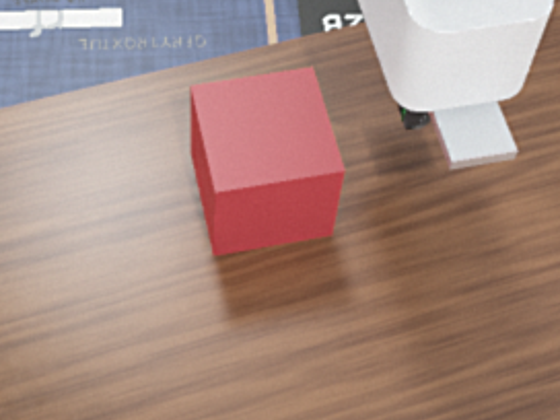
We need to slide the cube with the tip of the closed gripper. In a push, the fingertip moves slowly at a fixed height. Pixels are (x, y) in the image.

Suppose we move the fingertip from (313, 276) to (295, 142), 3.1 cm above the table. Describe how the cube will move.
It slides, and turns counterclockwise by about 45° (seen from above).
